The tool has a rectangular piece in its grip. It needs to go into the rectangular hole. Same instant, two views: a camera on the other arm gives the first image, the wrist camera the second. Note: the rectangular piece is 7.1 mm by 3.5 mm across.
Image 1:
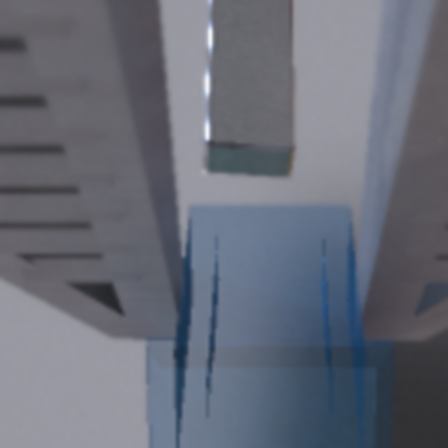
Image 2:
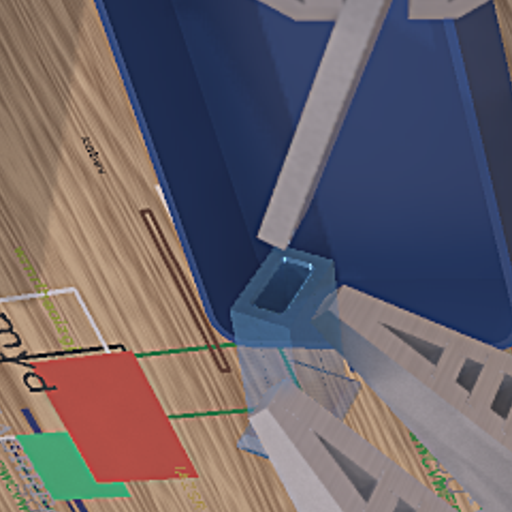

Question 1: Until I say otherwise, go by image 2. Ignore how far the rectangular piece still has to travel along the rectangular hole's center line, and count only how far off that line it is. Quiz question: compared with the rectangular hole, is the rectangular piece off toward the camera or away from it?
Toward it
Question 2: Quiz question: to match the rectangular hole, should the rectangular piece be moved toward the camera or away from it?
Away from it
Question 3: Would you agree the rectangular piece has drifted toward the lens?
Yes
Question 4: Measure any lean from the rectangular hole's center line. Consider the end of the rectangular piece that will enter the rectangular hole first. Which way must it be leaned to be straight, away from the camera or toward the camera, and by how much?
Toward the camera, 13°
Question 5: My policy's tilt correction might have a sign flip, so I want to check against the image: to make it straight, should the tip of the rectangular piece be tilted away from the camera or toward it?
The tip should be tilted toward the camera.
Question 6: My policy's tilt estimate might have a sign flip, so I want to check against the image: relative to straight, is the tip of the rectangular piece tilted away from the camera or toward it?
The tip is tilted away from the camera.
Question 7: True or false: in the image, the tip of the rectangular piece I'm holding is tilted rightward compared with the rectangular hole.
False
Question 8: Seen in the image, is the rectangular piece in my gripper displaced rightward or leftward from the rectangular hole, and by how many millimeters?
Rightward, 1.0 mm
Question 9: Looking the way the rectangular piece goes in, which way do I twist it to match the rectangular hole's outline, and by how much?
Clockwise, 5°
